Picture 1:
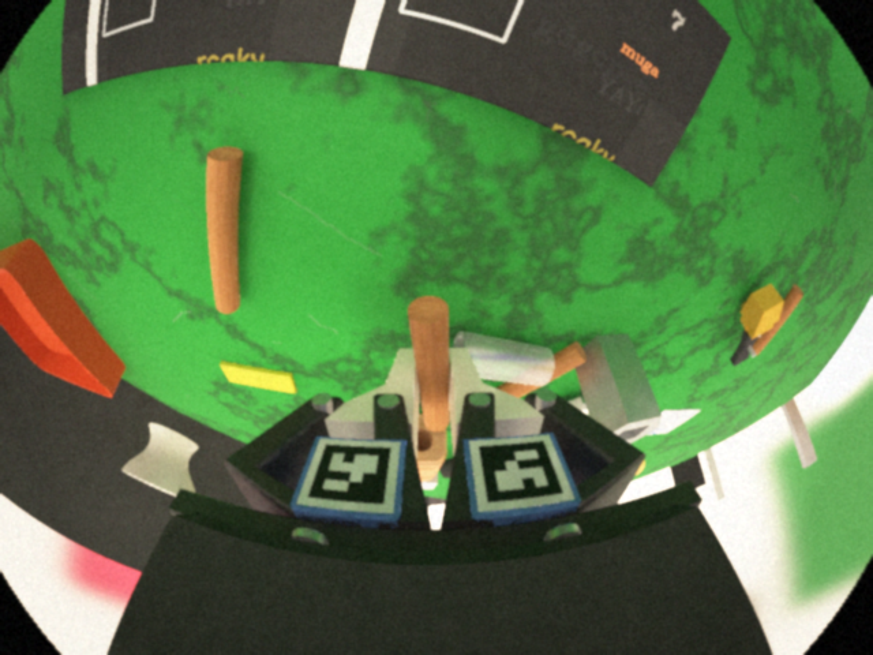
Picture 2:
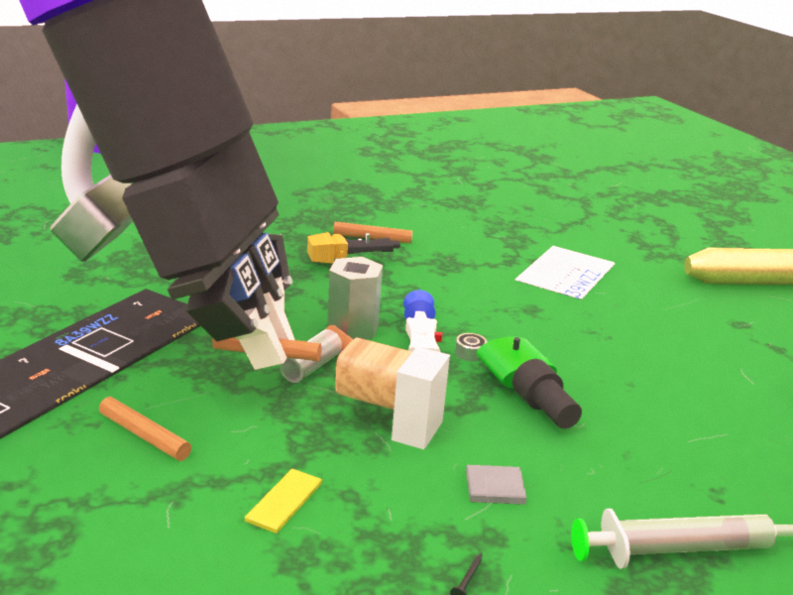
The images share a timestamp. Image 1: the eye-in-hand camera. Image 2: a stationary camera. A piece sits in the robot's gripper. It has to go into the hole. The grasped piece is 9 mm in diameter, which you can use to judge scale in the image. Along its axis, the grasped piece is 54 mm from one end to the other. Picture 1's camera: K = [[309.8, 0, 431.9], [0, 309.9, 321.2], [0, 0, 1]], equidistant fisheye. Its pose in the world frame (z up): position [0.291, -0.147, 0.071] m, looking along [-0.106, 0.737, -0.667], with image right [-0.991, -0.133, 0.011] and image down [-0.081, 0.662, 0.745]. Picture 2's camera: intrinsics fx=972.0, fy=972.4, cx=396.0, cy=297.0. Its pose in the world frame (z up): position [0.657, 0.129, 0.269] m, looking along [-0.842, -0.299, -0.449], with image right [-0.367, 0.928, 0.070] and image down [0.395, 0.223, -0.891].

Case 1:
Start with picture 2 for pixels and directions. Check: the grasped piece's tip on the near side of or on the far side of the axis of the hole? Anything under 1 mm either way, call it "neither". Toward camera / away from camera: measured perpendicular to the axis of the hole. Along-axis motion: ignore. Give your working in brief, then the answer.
Picture 2: tip at (319, 352), hole at (347, 361)
Picture 1: tip at (436, 420), hole at (420, 439)
Let g be the gap along the axis, d the offset away from picture 2's camera, and s the offset downward in picture 2
s ≈ -0.7 mm
In picture 2 it looks 14.5 mm out along the axis: 0.94 g - 0.33 d = 14.5
In picture 1 it looks 8.5 mm out along the axis: 0.35 g + 0.69 d + 0.63 s = 8.5
Solving: g = 17.0 mm, d = 4.4 mm
Answer: far side

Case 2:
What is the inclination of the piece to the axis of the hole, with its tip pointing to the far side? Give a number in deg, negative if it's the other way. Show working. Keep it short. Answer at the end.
Tip at (319, 352)
30 mm back along its center line: (261, 345)
If it were straight, that would be at (265, 338)
The difference has a component of 3.1 px to the near side
At about 0.82 px/mm, that's 3.1 / 0.82 = 3.8 mm
Its tail end leans asin(3.8 / 30) = 7° that way, so its tip points to the far side
Answer: +7
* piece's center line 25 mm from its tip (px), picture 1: (433, 382)
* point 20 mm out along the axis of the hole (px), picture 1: (426, 420)
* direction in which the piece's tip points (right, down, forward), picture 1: [0.05, 0.70, 0.71]
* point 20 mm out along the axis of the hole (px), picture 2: (310, 351)
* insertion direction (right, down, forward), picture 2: [0.93, 0.22, -0.30]
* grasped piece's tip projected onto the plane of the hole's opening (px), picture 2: (350, 360)
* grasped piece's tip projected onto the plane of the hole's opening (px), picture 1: (430, 436)

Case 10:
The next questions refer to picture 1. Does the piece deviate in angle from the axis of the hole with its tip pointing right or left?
right

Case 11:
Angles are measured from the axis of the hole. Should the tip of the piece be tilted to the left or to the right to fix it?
The tip should be tilted to the left.
